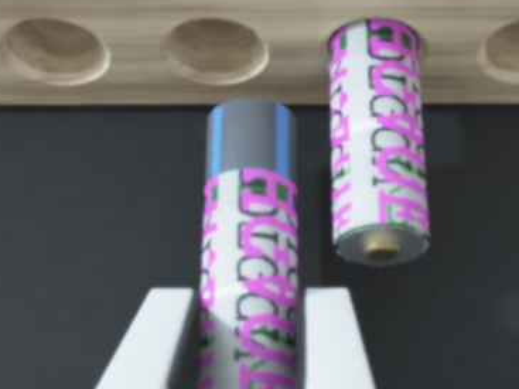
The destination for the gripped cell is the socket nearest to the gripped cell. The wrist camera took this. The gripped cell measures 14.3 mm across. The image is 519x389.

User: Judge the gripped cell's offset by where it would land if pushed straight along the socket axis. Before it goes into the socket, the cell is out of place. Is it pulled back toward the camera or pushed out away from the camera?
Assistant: Pushed out
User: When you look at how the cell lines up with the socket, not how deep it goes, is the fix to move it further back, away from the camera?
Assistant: No
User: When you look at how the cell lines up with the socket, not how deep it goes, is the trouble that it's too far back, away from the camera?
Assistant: Yes
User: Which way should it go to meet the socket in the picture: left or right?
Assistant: Left
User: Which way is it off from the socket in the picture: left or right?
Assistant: Right
